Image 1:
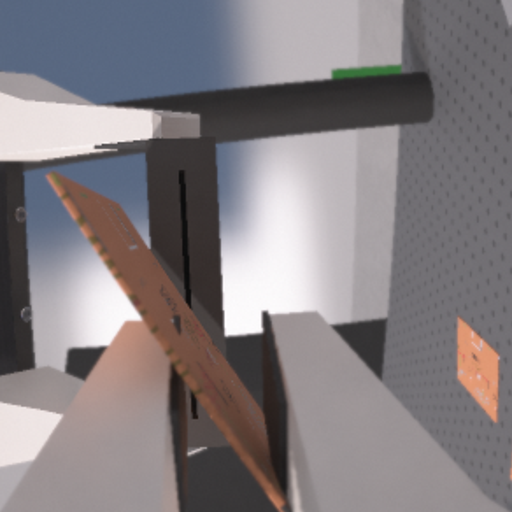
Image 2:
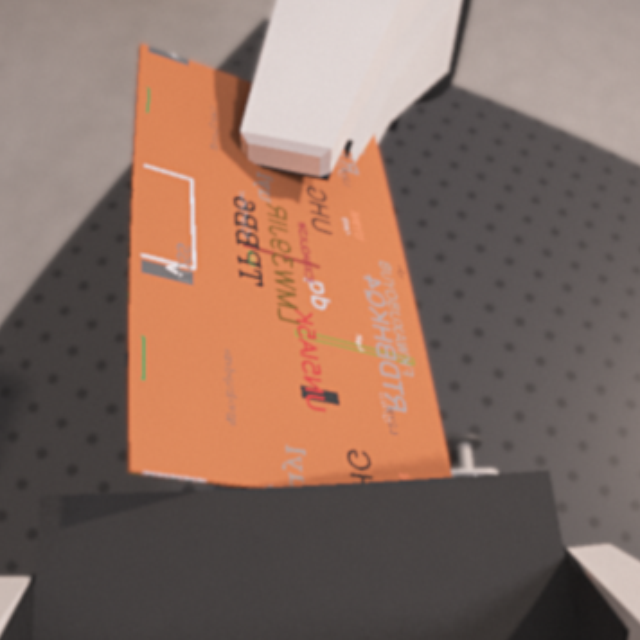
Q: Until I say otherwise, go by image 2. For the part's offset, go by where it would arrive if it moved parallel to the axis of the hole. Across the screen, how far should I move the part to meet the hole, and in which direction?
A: 2.5 mm to the left
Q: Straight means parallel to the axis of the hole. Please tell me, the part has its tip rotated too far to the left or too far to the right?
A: Too far to the right.
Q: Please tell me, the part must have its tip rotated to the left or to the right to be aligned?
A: To the left.
